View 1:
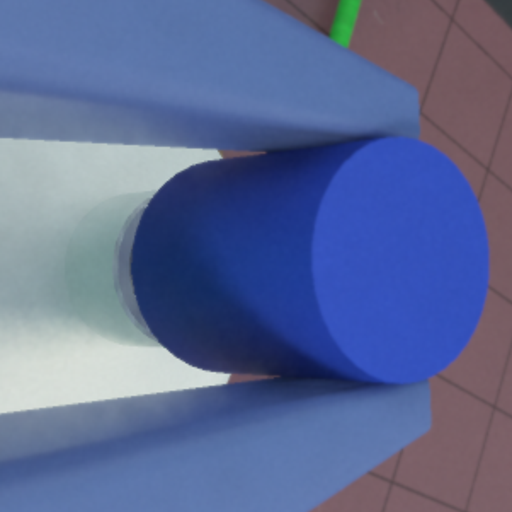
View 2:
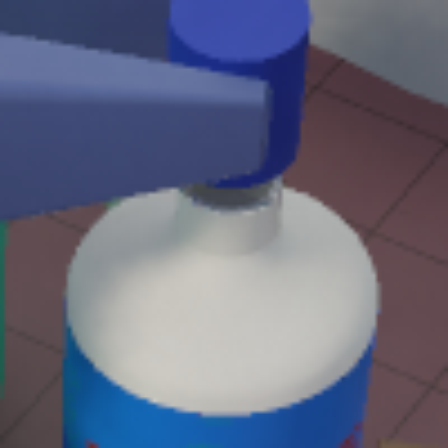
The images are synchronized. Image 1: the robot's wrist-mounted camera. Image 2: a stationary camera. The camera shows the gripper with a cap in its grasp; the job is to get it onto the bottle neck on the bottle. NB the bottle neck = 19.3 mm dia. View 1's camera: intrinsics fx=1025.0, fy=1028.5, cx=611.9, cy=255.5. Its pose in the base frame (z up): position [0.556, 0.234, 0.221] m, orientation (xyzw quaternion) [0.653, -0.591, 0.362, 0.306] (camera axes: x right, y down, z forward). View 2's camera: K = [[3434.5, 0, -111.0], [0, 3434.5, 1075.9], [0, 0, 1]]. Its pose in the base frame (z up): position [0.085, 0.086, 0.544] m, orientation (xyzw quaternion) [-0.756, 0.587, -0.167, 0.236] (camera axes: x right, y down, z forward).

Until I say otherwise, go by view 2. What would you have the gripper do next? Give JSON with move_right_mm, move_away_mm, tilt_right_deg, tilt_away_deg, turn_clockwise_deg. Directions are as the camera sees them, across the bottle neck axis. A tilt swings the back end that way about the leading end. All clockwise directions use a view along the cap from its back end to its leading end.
{"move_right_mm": 0.4, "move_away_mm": 0.0, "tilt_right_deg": 0, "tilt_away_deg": 0, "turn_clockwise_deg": 0}

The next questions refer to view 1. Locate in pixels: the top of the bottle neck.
(191, 267)

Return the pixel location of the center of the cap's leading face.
(229, 266)

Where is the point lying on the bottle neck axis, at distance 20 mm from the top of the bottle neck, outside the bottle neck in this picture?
(302, 263)

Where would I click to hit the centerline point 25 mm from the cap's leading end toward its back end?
(383, 260)

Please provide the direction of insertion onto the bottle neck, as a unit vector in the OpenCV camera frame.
[-0.83, 0.03, 0.55]

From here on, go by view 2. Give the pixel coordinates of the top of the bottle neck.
(230, 177)

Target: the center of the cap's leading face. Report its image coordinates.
(231, 143)

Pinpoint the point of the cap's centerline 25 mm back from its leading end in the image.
(238, 31)

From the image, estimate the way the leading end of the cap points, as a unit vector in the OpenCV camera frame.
[0.03, 0.55, 0.83]

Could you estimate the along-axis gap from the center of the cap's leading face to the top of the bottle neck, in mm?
8 mm

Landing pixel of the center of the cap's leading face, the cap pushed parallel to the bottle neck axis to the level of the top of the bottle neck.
(228, 177)

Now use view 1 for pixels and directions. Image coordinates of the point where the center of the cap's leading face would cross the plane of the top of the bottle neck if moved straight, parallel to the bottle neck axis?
(187, 267)
